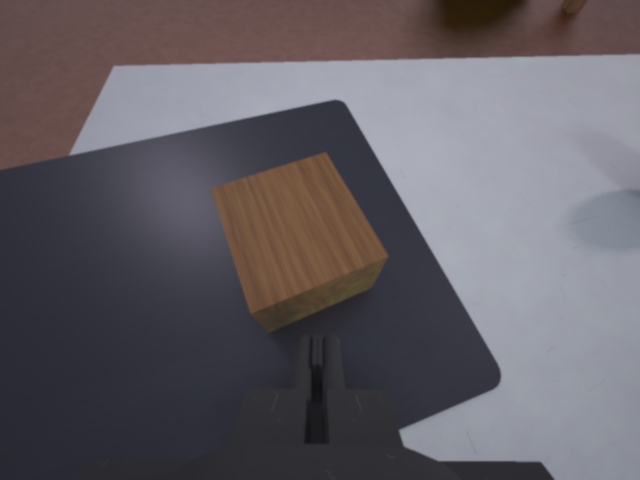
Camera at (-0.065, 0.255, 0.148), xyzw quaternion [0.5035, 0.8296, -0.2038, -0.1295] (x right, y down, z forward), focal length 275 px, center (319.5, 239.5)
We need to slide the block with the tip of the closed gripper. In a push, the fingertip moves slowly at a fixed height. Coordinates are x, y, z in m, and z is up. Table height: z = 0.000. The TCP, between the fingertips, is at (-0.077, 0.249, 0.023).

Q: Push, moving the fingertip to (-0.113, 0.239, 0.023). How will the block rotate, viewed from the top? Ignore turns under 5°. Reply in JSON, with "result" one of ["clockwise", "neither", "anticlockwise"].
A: {"result": "anticlockwise"}
